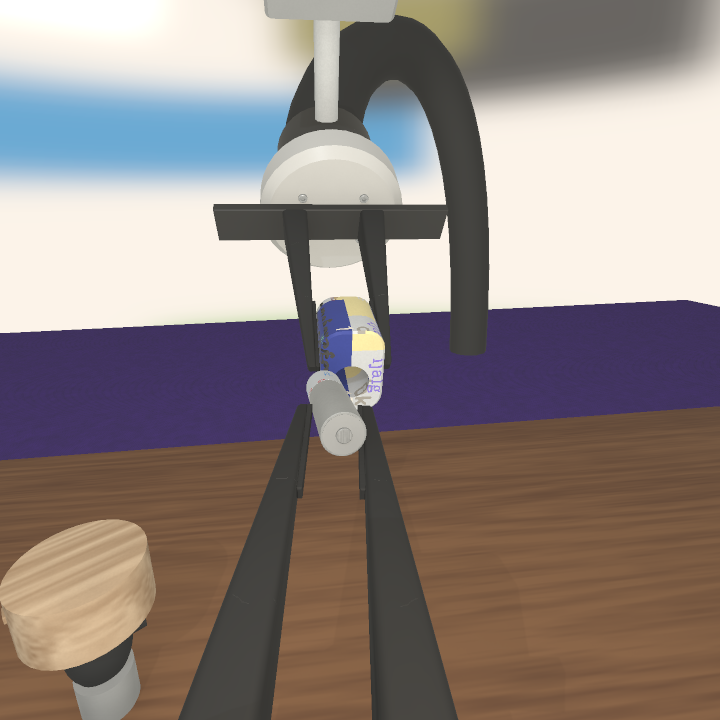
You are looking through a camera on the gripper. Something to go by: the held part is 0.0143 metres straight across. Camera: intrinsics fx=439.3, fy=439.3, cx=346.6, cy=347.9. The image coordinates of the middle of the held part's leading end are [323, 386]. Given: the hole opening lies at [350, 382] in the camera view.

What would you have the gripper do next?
Tilt the held part's rear end 6° left and 17° to the far side, pivoting on its tip. Shift the held part 11.4 mm right and 1.8 mm to the far side. Then push it straight in.
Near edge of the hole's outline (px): [348, 366]
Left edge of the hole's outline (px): [332, 385]
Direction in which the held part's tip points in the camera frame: [-0.17, -0.21, 0.96]
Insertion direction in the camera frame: [-0.11, -0.49, 0.87]
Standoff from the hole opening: 2.6 mm
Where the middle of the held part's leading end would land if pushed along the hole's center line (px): [323, 383]
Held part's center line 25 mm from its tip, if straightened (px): [328, 425]
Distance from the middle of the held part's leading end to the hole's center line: 11.5 mm
